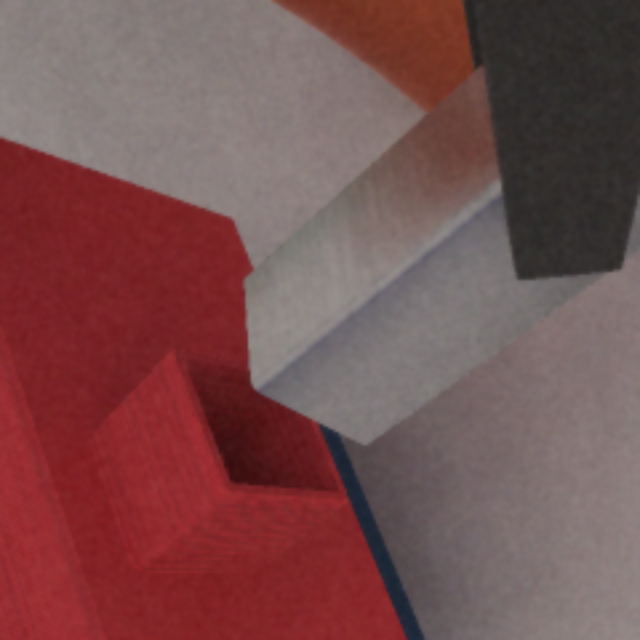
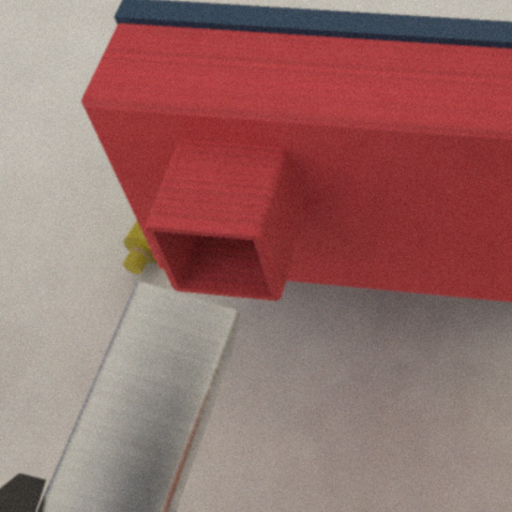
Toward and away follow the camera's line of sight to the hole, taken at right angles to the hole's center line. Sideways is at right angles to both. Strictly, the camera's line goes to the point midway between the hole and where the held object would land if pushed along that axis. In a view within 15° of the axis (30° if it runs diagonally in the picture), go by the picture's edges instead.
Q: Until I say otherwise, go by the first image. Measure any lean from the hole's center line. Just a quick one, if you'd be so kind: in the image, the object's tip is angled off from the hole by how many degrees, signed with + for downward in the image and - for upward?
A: -3°
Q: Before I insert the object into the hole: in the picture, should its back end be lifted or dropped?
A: Lifted
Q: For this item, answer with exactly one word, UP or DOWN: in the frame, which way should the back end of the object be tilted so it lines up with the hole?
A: UP
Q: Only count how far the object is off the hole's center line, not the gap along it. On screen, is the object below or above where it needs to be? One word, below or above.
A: above
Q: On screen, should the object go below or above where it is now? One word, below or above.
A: below
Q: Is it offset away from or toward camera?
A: Toward
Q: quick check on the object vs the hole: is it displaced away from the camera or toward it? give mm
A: toward the camera, 4 mm
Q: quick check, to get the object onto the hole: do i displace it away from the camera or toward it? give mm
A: away from the camera, 4 mm
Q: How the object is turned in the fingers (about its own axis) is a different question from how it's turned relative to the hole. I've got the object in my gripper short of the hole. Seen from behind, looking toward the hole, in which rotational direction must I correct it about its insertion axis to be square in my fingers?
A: Clockwise
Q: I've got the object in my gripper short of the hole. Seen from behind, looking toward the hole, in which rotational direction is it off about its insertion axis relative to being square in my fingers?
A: Counter-clockwise
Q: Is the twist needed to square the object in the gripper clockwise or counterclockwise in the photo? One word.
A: clockwise
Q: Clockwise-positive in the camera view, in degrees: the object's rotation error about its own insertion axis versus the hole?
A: 18°
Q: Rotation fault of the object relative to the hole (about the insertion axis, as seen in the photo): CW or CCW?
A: CW
